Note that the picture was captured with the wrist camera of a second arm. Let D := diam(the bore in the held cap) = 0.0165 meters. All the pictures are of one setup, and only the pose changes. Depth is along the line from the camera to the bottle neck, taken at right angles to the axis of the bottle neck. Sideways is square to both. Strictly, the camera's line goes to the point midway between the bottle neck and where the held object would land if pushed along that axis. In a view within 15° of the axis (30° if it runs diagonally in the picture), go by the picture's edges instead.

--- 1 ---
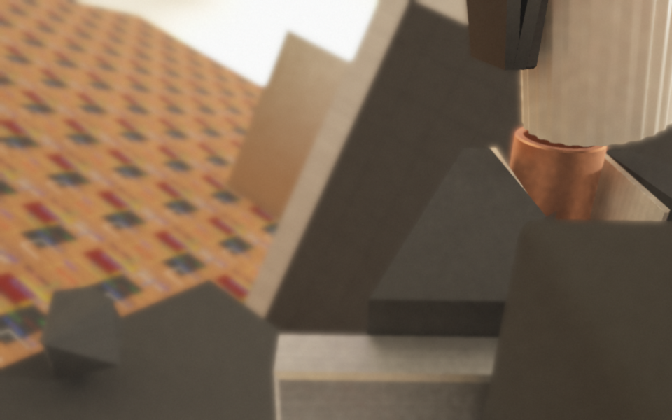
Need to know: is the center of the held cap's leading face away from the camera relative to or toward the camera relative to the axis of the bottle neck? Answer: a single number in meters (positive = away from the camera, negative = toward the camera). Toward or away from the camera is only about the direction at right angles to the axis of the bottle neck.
-0.001

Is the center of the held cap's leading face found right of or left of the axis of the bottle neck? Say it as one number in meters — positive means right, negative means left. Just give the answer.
+0.004
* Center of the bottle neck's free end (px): x=560, y=136
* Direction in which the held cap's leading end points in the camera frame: [0.19, 0.85, 0.50]
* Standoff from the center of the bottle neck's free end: 0.004 m

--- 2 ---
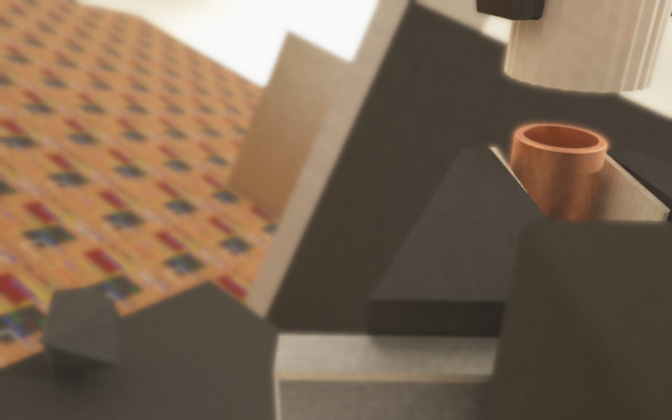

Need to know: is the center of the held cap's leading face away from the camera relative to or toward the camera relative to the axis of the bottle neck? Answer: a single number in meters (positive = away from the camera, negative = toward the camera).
0.000

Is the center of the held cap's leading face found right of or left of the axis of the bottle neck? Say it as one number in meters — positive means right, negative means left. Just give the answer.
0.000
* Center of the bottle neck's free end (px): x=560, y=136
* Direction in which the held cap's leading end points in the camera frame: [-0.01, 0.90, 0.44]
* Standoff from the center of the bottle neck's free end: 0.010 m

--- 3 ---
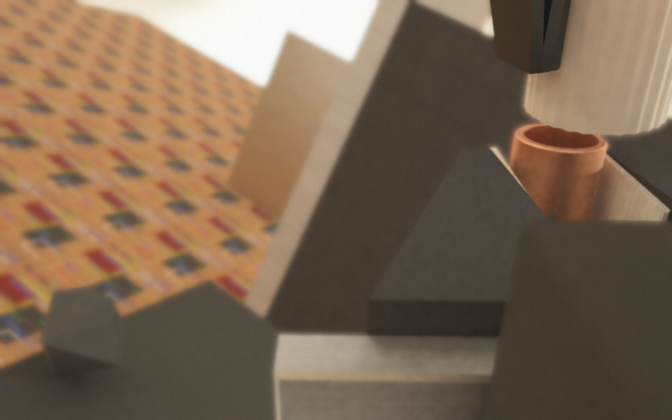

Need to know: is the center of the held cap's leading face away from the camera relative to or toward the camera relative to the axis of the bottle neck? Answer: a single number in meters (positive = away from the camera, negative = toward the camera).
+0.004

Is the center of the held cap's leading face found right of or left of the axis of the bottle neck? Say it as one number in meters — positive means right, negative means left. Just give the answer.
+0.004
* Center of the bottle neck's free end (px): x=560, y=136
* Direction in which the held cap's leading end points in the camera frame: [0.05, 0.85, 0.52]
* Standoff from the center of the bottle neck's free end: 0.004 m

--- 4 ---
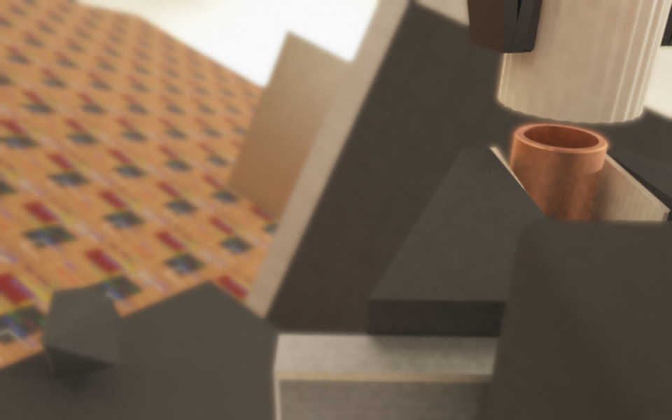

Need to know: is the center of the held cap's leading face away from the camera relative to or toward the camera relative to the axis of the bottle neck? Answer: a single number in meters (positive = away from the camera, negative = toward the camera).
0.000

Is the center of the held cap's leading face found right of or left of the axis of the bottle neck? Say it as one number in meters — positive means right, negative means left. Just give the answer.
0.000
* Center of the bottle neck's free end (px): x=560, y=136
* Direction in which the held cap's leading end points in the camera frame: [-0.01, 0.90, 0.44]
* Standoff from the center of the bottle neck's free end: 0.006 m

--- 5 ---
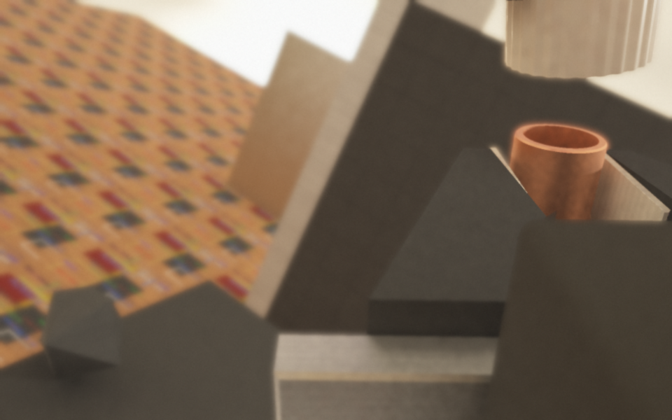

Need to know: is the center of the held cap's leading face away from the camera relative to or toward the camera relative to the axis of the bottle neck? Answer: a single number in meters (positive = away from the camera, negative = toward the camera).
+0.002
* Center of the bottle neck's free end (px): x=560, y=136
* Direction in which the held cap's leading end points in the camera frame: [0.13, 0.86, 0.49]
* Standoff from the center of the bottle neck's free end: 0.013 m

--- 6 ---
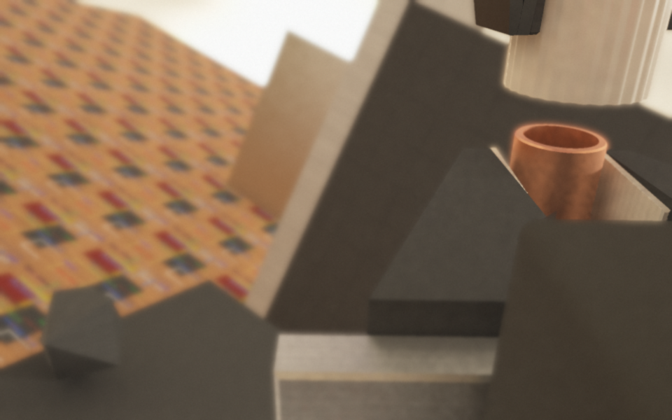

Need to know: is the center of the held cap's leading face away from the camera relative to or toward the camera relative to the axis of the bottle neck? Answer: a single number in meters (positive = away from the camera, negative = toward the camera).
0.000

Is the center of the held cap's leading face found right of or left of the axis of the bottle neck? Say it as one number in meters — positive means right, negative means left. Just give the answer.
0.000
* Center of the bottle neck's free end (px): x=560, y=136
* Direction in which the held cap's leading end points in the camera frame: [-0.01, 0.90, 0.43]
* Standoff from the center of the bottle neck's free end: 0.008 m

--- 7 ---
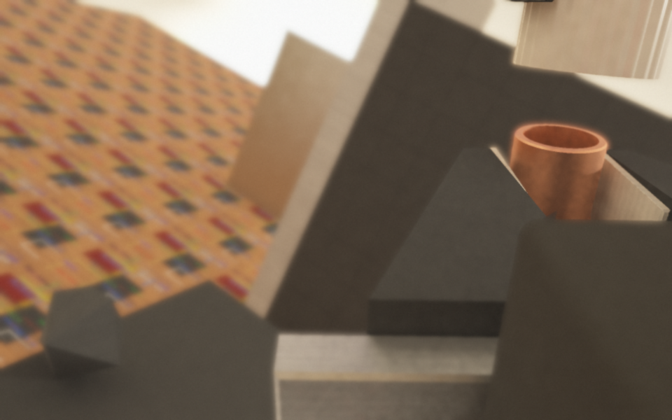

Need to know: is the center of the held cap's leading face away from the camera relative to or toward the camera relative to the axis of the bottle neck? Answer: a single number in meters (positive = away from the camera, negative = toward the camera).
+0.001

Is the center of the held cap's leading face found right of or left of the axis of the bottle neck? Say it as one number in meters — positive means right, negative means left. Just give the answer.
+0.001
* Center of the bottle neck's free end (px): x=560, y=136
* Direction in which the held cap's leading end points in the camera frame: [-0.09, 0.94, 0.33]
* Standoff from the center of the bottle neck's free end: 0.011 m

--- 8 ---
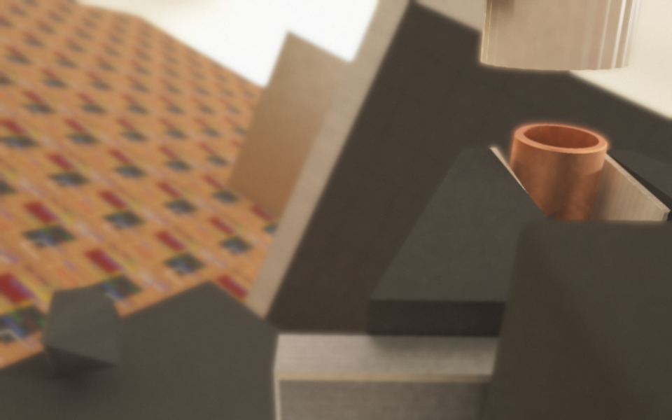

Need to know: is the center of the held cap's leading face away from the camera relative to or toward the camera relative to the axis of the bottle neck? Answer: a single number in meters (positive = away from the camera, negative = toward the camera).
-0.002

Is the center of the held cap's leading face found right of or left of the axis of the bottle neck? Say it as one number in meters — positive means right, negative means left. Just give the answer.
-0.003
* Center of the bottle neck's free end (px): x=560, y=136
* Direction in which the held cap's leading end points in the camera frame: [0.01, 0.93, 0.36]
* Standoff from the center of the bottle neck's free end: 0.012 m
